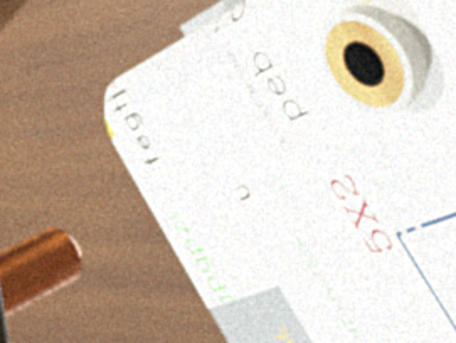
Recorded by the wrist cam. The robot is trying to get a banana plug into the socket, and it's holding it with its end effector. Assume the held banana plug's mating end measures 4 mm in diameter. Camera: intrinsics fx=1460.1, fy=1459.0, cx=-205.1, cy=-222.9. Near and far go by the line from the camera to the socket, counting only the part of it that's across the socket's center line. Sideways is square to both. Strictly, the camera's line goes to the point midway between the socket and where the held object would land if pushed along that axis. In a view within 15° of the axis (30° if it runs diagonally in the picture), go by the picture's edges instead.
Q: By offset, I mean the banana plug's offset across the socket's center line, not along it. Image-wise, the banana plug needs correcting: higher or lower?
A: Higher
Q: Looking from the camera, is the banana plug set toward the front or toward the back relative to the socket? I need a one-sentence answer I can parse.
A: It is set toward the front.
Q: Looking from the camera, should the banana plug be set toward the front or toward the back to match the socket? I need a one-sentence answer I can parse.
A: It should be set toward the back.
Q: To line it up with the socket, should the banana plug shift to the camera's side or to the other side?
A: the other side
